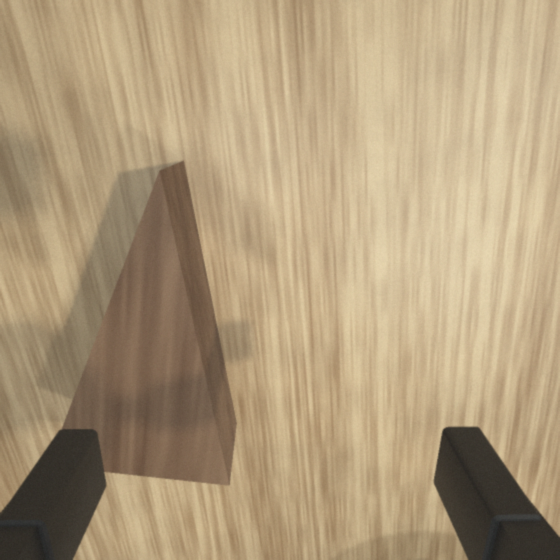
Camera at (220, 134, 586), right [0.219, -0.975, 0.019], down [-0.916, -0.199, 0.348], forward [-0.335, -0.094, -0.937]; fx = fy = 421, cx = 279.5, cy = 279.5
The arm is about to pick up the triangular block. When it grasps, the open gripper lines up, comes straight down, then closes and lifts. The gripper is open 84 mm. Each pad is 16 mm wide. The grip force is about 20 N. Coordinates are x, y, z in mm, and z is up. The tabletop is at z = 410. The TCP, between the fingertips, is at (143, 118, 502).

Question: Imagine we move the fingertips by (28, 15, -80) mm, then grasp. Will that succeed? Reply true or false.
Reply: false
